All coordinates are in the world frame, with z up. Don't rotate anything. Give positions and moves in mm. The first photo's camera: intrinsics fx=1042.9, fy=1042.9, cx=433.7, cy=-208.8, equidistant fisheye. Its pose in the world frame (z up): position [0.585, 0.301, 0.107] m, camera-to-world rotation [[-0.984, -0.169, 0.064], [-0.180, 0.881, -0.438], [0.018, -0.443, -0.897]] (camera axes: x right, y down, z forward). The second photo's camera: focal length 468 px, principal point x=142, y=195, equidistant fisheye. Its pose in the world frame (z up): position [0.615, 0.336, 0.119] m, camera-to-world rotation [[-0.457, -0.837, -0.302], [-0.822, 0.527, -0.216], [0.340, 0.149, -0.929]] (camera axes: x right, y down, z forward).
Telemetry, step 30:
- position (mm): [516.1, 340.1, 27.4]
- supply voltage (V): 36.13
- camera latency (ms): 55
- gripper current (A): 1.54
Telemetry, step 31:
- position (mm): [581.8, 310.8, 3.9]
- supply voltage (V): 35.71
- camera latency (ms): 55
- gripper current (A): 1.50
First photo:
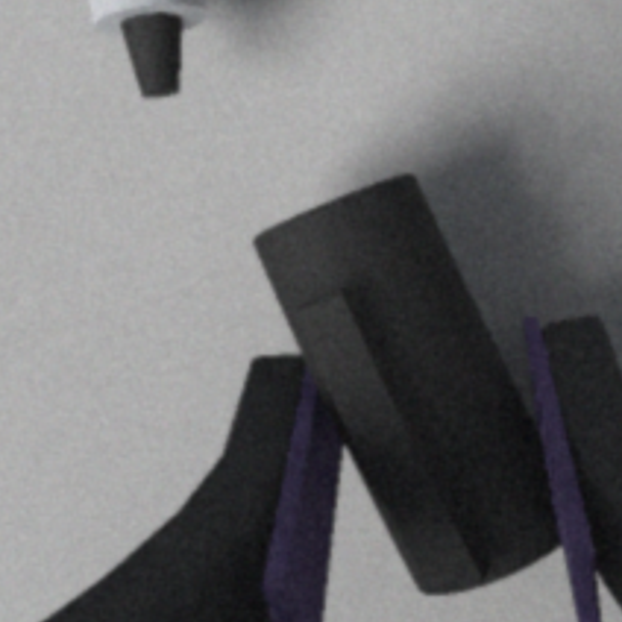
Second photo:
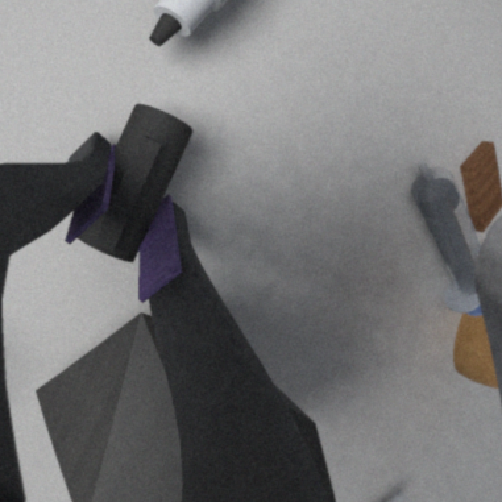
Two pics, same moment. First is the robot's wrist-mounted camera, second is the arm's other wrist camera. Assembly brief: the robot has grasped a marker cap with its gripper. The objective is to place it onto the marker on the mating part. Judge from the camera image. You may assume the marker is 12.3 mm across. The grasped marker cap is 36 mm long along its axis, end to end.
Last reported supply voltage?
35.71 V
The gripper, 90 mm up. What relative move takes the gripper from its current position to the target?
[0.0, 0.0, 90.0]
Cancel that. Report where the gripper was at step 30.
[516.1, 340.1, 27.4]
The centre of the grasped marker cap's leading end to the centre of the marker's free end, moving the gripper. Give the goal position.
[599.6, 304.0, 4.5]
